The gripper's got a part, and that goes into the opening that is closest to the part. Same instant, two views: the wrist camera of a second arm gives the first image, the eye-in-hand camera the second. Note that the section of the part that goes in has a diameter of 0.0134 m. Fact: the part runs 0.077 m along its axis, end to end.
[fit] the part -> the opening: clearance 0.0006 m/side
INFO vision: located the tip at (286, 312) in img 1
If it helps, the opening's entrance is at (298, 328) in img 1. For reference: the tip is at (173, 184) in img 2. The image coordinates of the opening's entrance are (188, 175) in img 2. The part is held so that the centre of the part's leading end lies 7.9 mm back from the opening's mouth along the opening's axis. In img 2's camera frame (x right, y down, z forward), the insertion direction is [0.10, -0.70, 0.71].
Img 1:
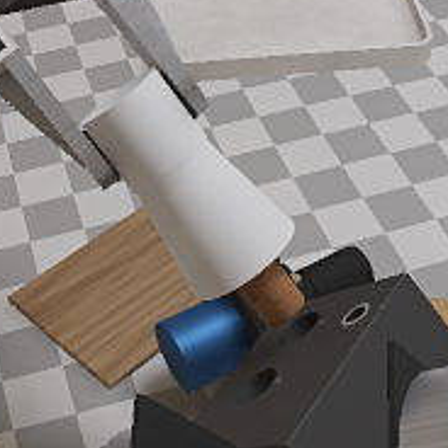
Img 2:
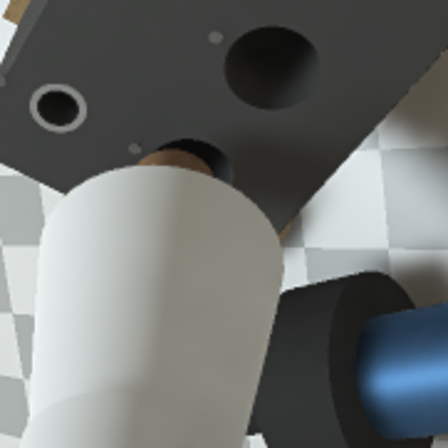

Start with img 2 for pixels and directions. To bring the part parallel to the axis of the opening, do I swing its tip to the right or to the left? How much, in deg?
1° left

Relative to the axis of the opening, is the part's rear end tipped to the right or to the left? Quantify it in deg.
1° left

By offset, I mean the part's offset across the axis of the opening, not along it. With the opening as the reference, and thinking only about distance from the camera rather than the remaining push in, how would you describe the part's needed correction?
Further from the camera

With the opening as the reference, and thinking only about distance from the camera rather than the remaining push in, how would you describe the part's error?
Closer to the camera than the target

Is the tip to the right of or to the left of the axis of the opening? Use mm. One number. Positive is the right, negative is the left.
-2.3
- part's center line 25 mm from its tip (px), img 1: (233, 245)
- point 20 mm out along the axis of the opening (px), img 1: (256, 277)
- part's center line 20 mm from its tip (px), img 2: (160, 268)
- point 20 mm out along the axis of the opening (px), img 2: (181, 256)
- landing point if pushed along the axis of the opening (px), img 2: (176, 154)
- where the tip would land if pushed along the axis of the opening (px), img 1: (302, 332)
